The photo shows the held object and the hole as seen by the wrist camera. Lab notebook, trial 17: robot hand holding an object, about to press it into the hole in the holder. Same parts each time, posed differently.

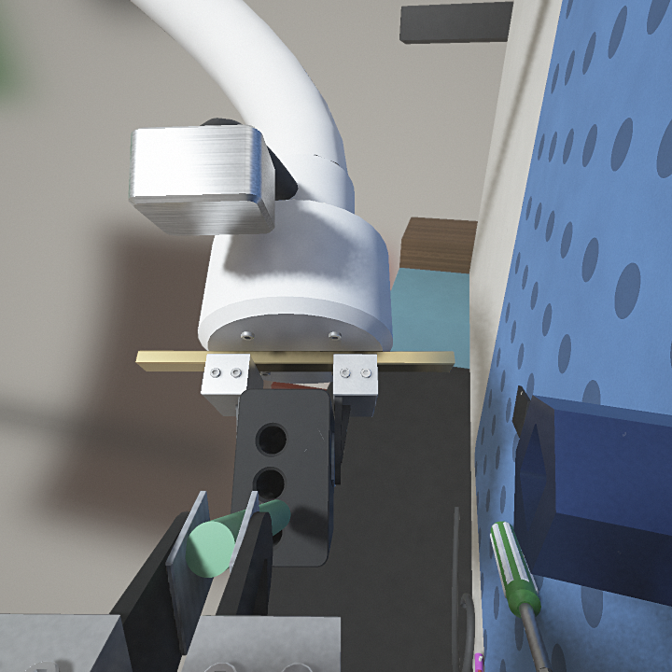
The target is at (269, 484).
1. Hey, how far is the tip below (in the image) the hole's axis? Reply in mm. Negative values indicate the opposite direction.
8.3

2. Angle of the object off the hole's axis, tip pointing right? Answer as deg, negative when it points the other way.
2

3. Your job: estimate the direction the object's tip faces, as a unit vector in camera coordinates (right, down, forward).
[0.05, 0.30, 0.95]

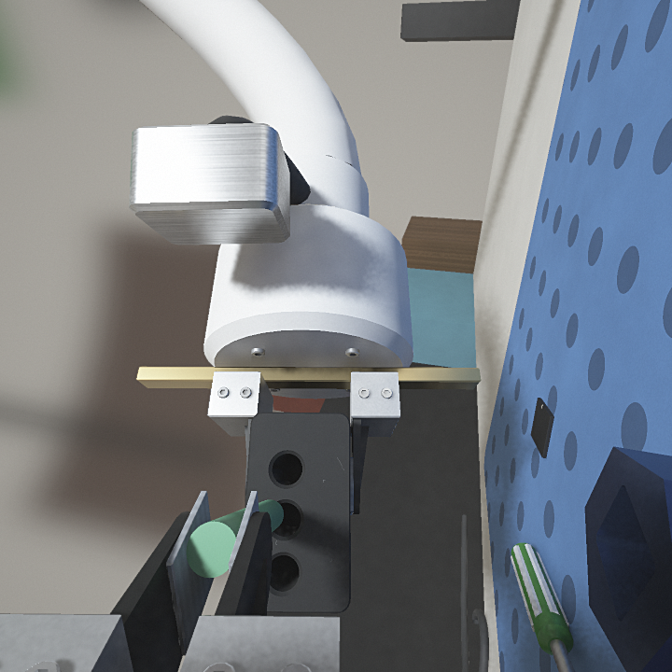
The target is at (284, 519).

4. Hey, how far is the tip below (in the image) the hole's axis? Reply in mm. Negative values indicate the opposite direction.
-1.3

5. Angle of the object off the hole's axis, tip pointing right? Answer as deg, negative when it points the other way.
0

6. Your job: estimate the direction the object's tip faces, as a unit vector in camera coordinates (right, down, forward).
[0.01, 0.30, 0.95]

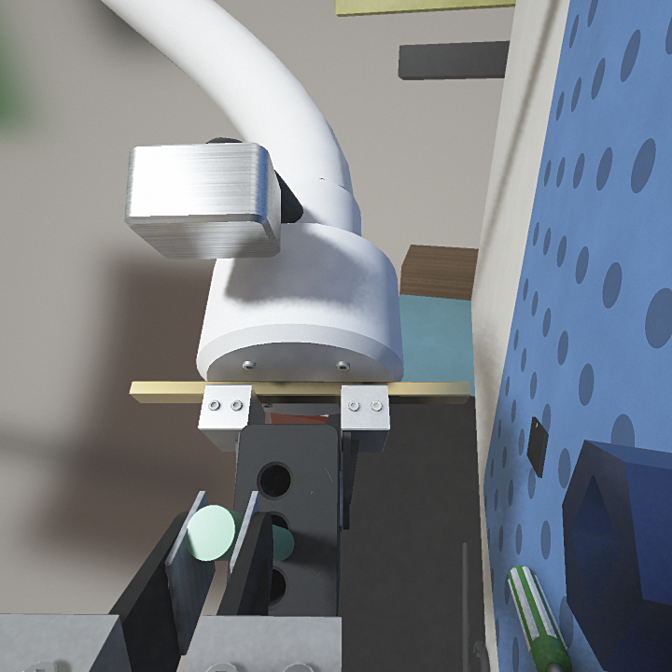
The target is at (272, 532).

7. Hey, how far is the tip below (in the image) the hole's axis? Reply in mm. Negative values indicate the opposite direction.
3.1

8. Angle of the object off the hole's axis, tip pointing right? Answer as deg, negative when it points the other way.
4

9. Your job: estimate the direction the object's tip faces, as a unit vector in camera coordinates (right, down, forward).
[0.08, 0.47, 0.88]

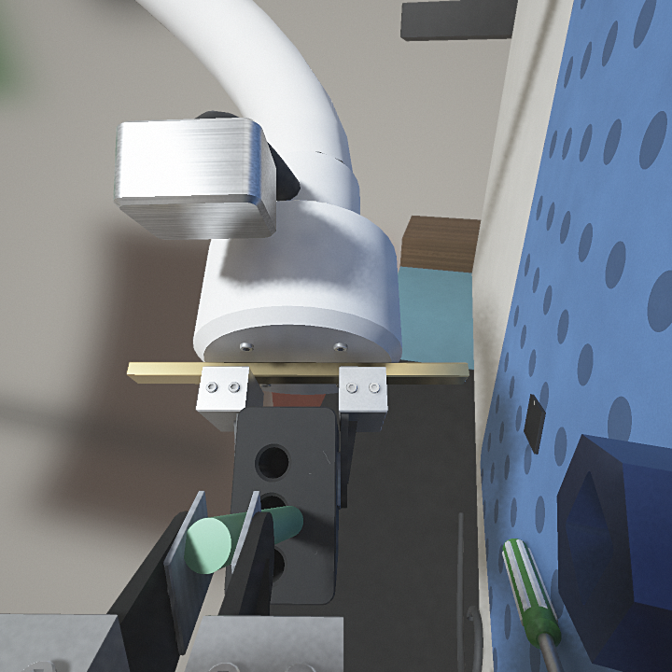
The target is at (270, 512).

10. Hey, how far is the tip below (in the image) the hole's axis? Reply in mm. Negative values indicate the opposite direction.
2.3

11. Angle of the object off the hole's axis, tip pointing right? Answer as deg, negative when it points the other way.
7

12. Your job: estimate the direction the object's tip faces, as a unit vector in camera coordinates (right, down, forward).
[0.13, 0.34, 0.93]

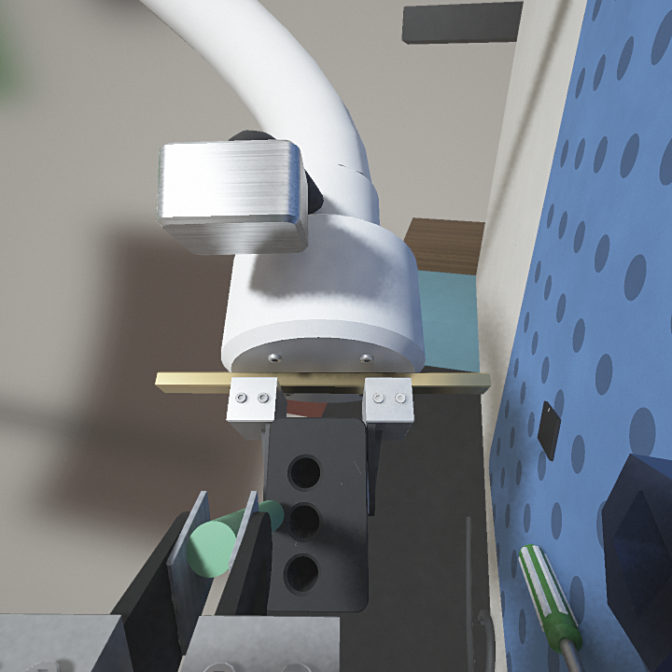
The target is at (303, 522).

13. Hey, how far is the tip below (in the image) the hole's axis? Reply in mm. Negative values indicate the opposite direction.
-2.3

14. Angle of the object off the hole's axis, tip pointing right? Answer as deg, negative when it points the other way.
0

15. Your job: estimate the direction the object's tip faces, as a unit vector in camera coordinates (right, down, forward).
[0.01, 0.31, 0.95]

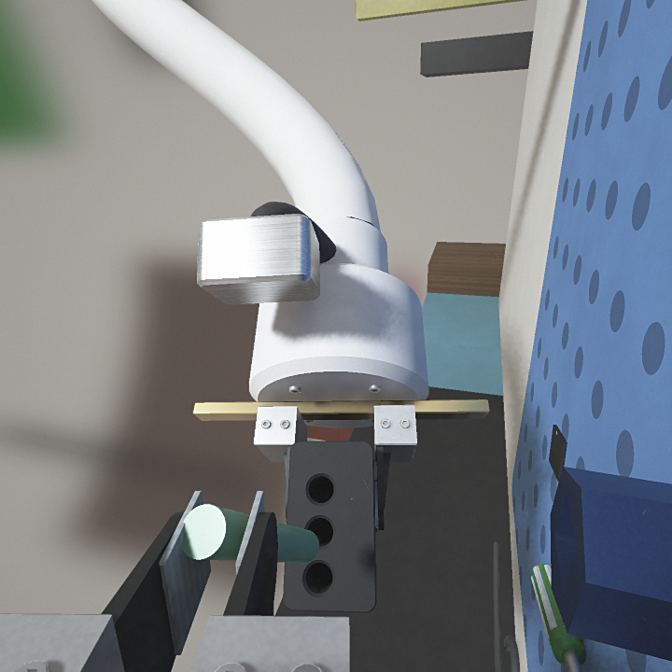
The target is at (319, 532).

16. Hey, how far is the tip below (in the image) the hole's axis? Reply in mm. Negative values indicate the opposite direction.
1.6

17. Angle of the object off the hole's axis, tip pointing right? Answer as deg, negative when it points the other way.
9

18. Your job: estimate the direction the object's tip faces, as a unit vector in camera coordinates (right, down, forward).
[0.23, 0.47, 0.85]

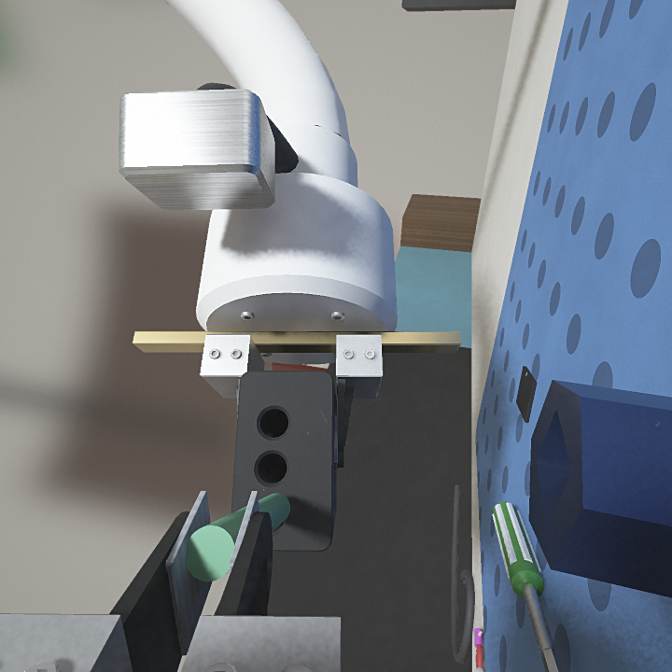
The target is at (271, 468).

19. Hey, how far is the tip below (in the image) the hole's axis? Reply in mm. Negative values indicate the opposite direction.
11.1

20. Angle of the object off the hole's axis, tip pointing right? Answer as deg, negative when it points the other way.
2

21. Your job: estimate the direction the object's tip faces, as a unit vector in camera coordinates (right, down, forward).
[0.05, 0.26, 0.96]
